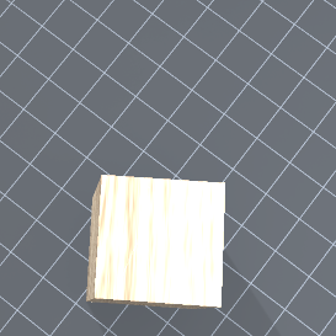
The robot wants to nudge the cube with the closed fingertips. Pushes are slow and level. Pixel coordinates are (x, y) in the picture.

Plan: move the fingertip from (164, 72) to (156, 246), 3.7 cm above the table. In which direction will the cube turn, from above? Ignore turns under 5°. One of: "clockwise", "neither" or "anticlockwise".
neither
